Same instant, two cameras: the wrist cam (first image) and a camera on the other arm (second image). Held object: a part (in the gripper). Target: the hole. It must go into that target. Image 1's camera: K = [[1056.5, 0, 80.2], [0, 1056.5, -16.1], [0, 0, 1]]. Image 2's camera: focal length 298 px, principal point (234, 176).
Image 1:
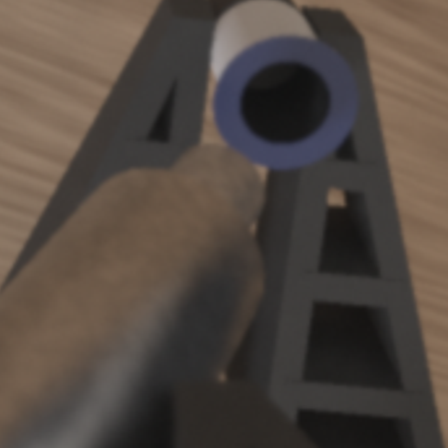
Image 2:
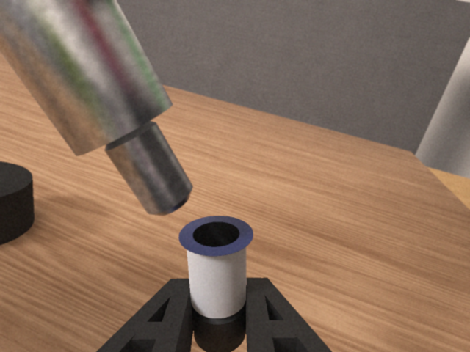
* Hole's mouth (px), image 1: (285, 103)
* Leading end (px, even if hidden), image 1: (222, 181)
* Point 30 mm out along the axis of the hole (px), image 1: (362, 279)
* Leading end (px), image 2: (173, 204)
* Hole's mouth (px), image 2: (216, 233)
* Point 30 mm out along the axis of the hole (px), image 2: (209, 63)
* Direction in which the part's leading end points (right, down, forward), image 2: [0.42, 0.83, 0.37]
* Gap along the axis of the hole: 8.6 mm
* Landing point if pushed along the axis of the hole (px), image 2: (177, 248)
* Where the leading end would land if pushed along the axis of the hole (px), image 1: (211, 139)
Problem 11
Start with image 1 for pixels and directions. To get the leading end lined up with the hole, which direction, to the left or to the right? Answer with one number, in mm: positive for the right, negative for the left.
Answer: 7.8
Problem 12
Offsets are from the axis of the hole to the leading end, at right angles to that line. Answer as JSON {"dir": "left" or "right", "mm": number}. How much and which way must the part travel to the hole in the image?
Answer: {"dir": "right", "mm": 7.8}
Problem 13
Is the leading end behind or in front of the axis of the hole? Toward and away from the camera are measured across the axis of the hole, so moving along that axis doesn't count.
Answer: Behind
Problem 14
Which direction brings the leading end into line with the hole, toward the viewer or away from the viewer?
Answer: Toward
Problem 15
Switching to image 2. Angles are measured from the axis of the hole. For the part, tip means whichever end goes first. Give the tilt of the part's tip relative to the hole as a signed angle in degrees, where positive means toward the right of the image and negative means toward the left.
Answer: +25°
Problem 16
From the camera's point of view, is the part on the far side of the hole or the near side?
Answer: The near side
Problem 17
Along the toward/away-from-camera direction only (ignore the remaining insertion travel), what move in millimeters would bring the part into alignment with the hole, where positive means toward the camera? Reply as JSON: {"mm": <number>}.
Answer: {"mm": -3.6}
